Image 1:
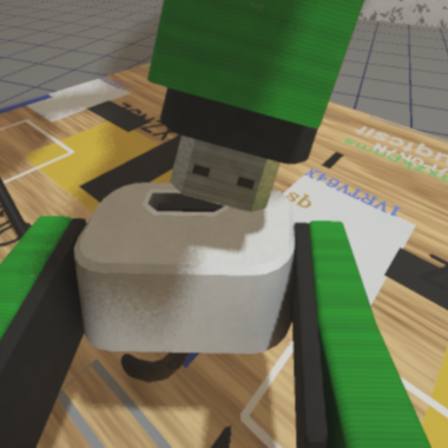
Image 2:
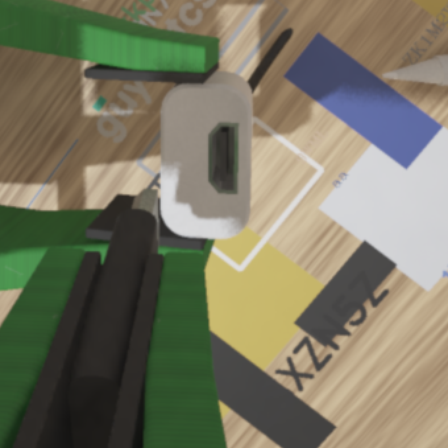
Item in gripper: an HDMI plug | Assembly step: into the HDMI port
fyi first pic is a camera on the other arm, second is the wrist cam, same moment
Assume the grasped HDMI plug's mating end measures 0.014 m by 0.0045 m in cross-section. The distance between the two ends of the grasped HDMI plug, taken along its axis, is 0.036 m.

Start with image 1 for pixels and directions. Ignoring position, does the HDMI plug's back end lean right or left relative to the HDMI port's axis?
right
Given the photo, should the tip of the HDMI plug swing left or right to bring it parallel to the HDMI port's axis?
right
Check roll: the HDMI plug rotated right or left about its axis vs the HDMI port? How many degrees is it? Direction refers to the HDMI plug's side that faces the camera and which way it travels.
left, 1.8°
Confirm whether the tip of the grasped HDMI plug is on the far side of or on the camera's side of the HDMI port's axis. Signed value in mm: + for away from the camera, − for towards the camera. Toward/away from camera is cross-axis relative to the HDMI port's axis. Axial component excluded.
-15.3
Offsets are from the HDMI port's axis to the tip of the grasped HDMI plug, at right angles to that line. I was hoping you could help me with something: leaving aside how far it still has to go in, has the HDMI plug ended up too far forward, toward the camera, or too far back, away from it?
forward
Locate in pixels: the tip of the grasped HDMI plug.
(218, 194)
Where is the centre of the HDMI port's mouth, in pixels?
(188, 202)
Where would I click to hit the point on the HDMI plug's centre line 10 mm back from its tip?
(236, 130)
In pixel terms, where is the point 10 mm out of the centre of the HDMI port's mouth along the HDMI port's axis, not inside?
(186, 153)
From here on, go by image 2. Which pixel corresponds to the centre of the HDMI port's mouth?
(223, 158)
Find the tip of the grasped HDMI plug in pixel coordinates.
(147, 216)
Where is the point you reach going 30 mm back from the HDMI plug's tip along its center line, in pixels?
(109, 378)
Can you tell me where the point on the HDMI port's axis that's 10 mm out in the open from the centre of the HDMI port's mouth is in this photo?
(219, 176)
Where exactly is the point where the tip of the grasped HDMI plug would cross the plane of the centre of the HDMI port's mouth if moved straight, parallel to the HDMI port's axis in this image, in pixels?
(160, 188)
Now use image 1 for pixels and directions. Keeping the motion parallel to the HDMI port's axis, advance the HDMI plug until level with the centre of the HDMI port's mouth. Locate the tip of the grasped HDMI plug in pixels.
(219, 268)
